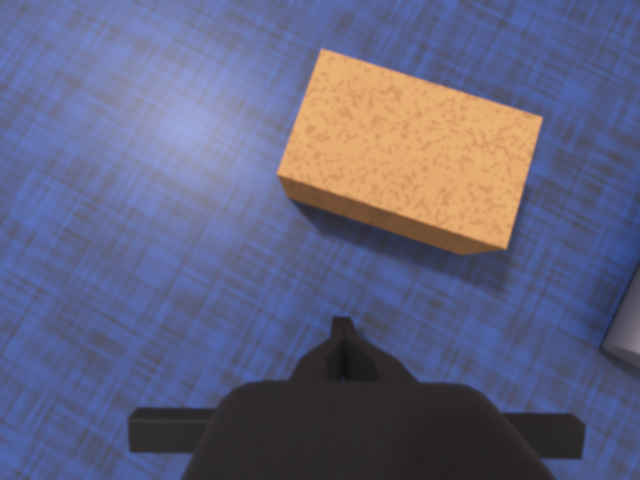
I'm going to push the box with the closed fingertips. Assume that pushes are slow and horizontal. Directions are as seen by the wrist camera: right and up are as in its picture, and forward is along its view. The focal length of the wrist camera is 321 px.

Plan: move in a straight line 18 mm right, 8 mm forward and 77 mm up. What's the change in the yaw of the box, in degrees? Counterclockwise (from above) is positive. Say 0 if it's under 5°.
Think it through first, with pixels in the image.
The push goes from (341, 335) to (375, 176).
In the image, it goes mostly up.
The center of mass is at (398, 162). Projected to the push's height, it's at (395, 166).
The push's line passes left of the center of mass.
Pushing up, left of the center of mass, turns it clockwise.
Answer: -15
